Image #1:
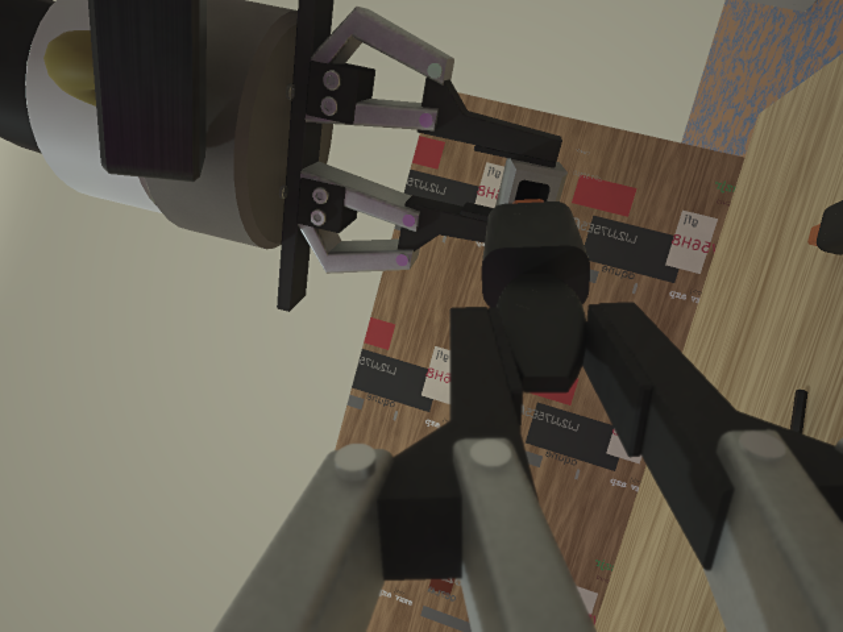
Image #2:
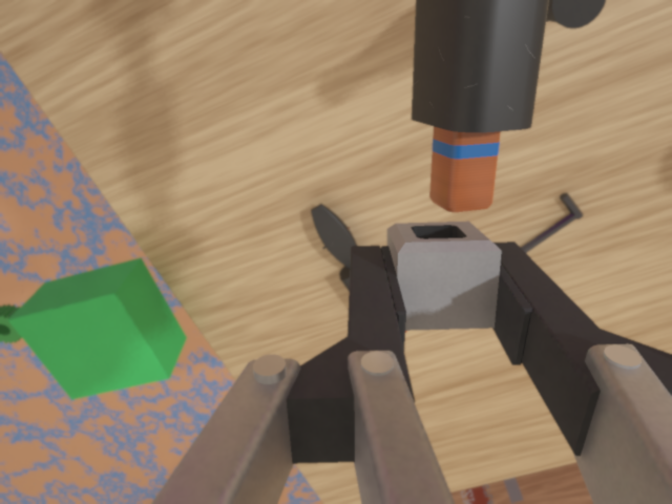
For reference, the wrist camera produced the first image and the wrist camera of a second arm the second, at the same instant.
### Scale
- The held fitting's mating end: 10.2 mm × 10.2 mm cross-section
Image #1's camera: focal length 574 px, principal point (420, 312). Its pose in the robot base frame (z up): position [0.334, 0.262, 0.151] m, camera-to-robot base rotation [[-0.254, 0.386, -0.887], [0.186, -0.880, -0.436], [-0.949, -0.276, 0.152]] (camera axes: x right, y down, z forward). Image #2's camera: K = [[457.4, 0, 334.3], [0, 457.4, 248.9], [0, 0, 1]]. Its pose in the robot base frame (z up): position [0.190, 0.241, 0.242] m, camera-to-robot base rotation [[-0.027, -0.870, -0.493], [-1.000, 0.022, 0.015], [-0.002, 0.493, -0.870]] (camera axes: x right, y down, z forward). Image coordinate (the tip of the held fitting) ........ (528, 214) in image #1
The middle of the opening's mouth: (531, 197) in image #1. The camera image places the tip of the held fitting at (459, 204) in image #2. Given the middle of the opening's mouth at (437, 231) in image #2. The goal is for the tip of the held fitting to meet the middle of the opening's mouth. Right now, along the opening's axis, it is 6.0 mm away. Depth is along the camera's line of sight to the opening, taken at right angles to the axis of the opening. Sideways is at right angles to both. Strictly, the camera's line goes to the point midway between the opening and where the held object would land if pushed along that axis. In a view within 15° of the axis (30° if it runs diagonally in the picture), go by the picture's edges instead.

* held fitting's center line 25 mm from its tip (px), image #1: (530, 238)
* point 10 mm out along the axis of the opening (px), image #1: (535, 205)
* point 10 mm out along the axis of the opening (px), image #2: (439, 185)
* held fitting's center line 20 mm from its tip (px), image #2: (468, 103)
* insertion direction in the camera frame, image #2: [0.03, 0.95, 0.31]
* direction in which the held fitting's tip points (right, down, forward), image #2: [0.03, 0.92, 0.39]
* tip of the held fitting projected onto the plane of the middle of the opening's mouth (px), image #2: (458, 232)
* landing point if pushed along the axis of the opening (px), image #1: (526, 209)
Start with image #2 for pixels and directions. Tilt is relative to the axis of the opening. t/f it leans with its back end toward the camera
true
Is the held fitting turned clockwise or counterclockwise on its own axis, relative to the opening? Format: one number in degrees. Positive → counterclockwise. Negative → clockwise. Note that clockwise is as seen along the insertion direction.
15
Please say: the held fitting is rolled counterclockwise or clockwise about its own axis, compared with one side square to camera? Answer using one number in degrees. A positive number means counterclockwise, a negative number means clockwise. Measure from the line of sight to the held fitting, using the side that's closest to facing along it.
31
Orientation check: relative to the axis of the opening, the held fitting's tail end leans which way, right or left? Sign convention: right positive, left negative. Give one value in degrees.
1
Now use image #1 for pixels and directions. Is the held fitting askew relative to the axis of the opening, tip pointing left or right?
right
